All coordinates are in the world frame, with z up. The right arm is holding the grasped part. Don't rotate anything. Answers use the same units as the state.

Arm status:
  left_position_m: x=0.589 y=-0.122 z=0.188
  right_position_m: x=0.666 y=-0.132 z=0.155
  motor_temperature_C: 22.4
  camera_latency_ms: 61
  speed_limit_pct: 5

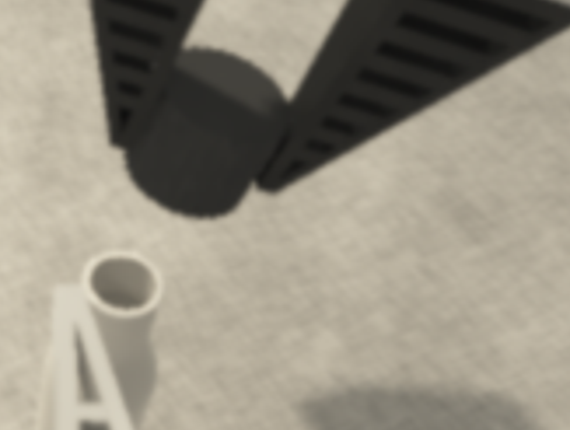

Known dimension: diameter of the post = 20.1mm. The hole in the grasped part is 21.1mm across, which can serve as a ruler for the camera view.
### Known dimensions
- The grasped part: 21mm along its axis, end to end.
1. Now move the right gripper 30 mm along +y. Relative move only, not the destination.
x=0.000 y=0.030 z=0.000
